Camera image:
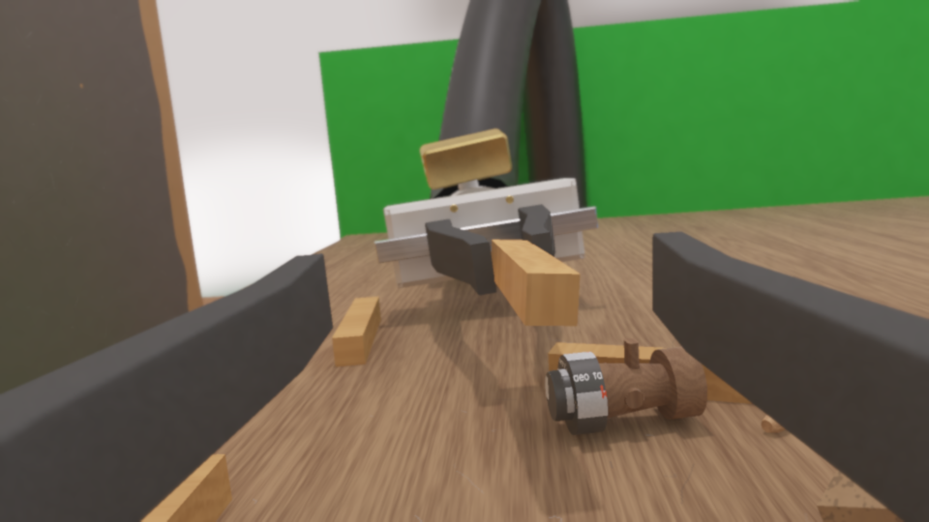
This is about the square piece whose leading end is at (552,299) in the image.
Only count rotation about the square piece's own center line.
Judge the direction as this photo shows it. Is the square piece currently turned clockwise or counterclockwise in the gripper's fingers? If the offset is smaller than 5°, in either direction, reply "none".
Clockwise
